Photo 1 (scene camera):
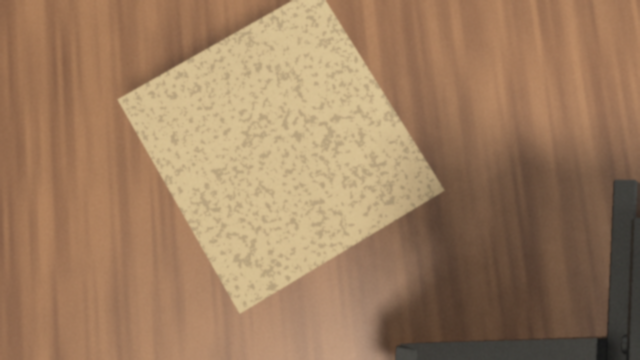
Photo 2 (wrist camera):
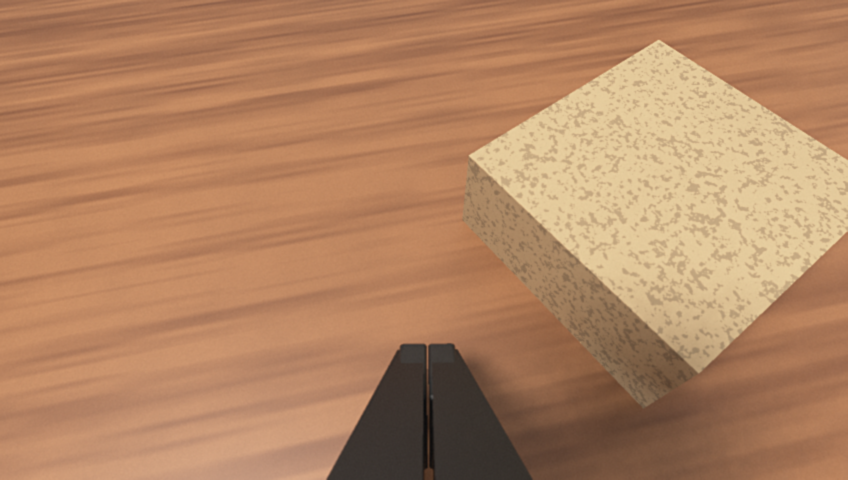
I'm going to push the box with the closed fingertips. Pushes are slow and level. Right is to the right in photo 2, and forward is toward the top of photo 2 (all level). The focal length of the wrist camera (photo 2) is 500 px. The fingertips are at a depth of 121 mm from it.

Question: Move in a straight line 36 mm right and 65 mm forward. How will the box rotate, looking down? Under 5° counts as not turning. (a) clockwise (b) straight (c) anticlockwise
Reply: a
